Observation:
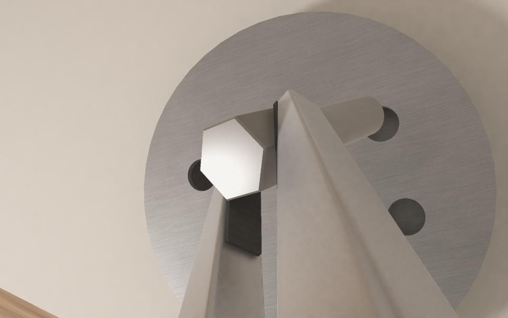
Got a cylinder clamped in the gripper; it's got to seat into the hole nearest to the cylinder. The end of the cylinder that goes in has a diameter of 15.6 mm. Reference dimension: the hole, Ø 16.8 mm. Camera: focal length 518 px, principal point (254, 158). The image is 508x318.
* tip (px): (364, 115)
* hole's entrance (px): (380, 123)
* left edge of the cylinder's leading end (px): (346, 116)
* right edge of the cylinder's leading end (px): (384, 115)
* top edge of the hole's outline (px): (380, 105)
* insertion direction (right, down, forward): [0.35, 0.07, 0.93]
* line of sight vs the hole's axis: 10°
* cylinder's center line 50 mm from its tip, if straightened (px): (340, 90)
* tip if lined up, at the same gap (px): (367, 109)
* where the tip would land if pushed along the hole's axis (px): (377, 128)
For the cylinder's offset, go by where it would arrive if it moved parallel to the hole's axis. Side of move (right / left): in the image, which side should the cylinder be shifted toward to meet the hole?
Right
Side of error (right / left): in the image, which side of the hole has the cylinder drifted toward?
Left
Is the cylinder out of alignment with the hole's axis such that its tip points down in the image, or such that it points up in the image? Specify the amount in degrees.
up, 15°
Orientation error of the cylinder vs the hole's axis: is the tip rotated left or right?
right
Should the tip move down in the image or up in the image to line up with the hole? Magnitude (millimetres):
up, 2.4 mm
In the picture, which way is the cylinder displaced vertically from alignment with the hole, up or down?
Down
